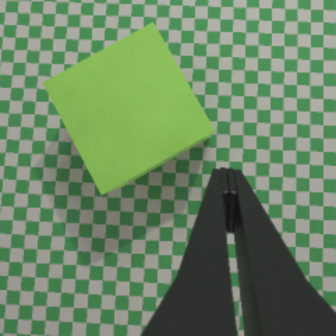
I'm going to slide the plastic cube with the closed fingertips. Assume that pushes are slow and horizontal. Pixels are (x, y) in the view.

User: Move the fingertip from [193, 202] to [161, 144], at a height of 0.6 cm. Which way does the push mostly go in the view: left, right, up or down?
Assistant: up

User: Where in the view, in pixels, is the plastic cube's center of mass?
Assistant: [136, 113]

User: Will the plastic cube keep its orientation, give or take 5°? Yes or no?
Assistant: Yes
